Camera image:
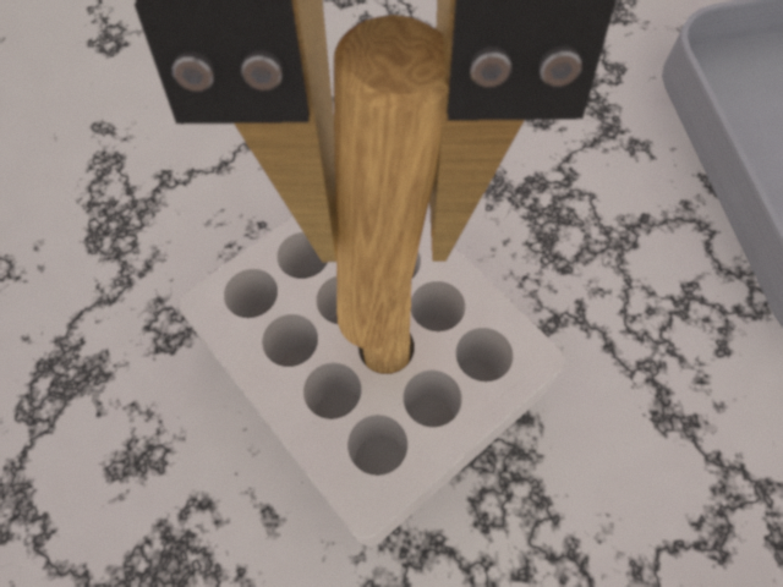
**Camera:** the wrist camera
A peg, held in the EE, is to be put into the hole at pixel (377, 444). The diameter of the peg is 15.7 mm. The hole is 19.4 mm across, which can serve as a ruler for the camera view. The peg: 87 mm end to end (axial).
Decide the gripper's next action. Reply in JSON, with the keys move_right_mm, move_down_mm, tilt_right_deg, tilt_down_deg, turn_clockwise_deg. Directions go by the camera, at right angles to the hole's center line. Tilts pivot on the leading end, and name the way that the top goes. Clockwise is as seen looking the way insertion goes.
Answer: {"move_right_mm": 0.0, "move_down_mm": 17.1, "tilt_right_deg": -5, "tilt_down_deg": 0, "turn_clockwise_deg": 0}
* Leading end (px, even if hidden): [369, 320]
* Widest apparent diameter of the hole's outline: 61 px
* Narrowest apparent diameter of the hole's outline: 60 px
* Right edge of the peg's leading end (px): [395, 321]
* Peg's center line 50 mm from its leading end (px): [380, 212]
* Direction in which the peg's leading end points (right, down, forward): [-0.06, 0.41, 0.91]
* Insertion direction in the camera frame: [0.02, 0.41, 0.91]
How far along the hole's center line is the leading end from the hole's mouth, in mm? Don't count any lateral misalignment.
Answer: Hard to tell from nearly end-on: roughly 48 to 70 mm. A side view would help.
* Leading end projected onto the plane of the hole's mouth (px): [377, 392]
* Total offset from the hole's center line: 17 mm
